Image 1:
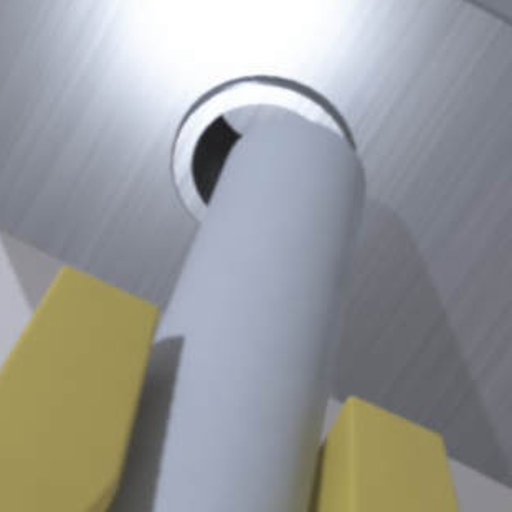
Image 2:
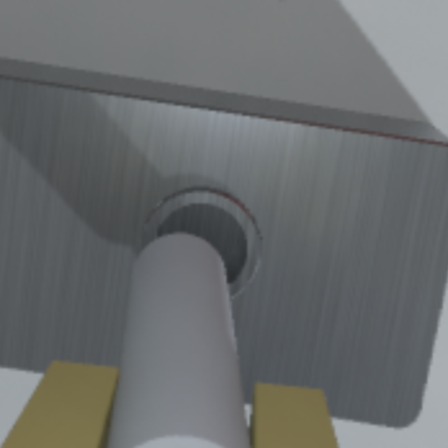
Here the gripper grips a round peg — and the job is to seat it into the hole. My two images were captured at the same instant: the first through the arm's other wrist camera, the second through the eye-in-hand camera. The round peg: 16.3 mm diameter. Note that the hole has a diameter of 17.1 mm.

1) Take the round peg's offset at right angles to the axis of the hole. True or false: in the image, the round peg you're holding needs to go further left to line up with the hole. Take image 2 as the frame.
False

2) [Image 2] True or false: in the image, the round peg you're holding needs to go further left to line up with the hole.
False

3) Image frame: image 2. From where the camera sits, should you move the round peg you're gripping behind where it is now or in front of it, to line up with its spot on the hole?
In front

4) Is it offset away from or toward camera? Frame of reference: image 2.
Away

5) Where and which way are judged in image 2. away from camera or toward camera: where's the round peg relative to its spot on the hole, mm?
away from camera, 3.8 mm

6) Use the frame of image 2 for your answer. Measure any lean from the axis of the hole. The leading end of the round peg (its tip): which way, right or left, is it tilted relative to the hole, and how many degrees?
Left, 4°

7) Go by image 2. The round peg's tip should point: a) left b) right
b

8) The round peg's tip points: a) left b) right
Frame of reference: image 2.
a
